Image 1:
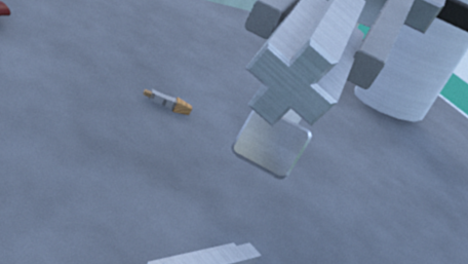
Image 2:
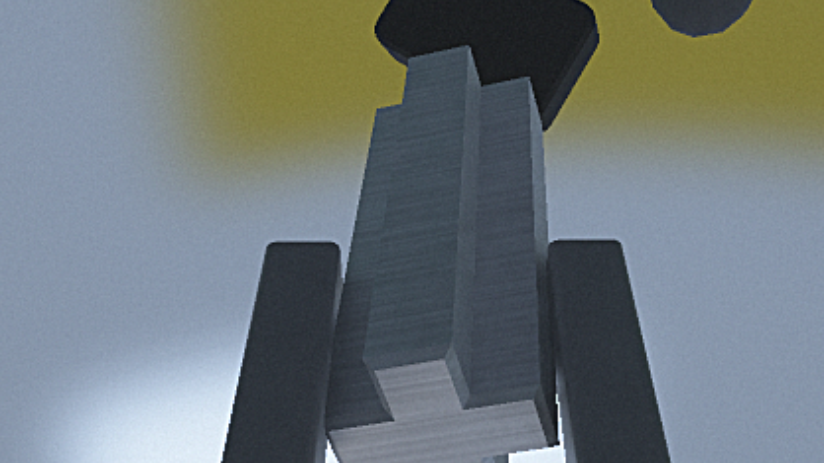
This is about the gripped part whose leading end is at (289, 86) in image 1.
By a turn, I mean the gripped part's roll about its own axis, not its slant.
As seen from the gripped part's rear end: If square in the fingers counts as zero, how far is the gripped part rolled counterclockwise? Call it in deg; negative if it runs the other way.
15

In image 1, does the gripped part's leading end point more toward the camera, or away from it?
Toward

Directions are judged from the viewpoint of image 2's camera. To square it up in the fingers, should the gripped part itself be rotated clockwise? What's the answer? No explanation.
Yes

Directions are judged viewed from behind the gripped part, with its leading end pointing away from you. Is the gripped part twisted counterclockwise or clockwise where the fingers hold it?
Counterclockwise
